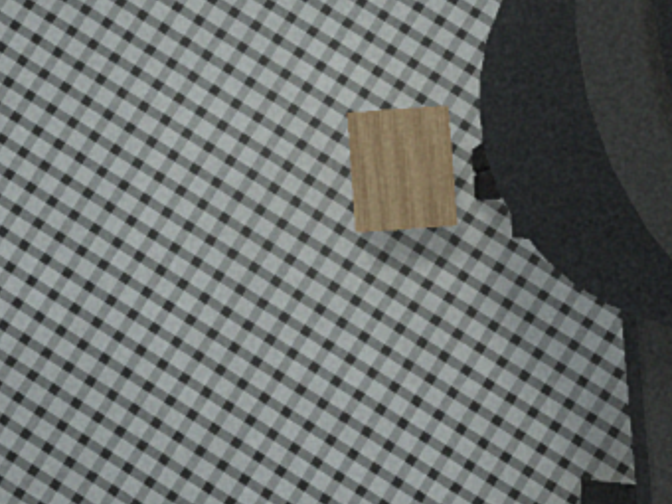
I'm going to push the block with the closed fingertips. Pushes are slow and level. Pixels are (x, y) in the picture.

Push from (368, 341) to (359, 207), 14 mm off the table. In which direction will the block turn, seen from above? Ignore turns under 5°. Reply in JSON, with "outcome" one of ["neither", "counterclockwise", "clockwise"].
{"outcome": "clockwise"}

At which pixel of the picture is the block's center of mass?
(396, 175)

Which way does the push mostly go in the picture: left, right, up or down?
up
